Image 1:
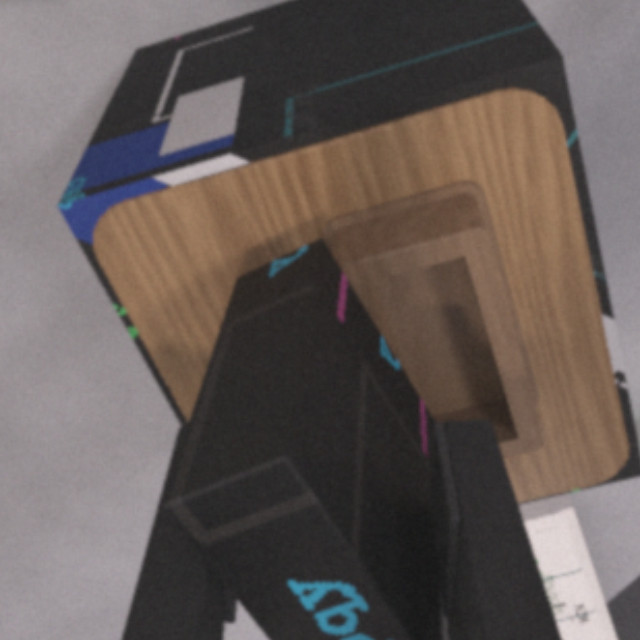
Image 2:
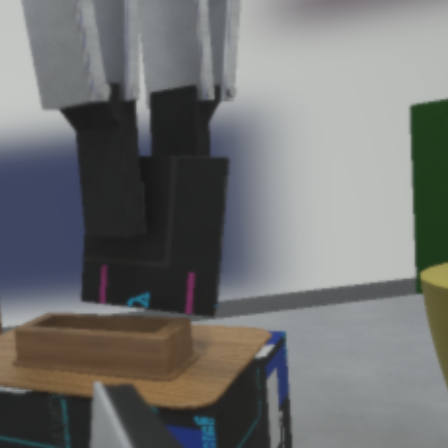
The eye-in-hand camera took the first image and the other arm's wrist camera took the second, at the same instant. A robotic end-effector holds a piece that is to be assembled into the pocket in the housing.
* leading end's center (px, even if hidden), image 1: [342, 355]
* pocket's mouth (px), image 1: [446, 365]
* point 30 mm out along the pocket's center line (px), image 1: [472, 487]
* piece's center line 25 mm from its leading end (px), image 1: [334, 444]
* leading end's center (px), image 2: [148, 304]
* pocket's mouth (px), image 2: [99, 323]
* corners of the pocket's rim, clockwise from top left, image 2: [29, 326], [53, 315], [173, 320], [154, 333]
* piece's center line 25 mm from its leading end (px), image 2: [152, 240]
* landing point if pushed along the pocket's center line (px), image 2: [149, 313]
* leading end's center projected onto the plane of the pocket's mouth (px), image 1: [342, 343]
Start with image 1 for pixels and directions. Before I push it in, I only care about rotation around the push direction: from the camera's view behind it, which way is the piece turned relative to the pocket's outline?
Counterclockwise
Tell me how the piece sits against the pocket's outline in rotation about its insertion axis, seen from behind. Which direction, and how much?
Counterclockwise, 12 degrees
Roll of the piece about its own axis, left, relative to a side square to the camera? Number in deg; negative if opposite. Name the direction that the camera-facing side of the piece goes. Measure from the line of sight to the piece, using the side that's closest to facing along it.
+33
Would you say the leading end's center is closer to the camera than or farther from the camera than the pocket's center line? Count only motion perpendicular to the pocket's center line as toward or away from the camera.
closer
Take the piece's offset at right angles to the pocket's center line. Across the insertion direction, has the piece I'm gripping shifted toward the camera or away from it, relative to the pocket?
It has shifted toward the camera.
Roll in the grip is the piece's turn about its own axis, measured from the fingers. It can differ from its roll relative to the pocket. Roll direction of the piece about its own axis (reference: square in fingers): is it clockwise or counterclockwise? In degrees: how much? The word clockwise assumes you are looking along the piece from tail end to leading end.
28° counterclockwise
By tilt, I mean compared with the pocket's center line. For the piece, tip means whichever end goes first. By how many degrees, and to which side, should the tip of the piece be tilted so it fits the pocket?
4° to the left
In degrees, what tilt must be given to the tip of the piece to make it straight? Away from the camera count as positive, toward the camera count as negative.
-7°
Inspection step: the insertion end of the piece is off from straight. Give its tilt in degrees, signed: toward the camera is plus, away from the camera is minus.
-7°
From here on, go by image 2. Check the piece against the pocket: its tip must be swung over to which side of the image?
Right
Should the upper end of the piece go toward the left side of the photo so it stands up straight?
Yes
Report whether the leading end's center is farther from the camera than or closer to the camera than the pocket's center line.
farther
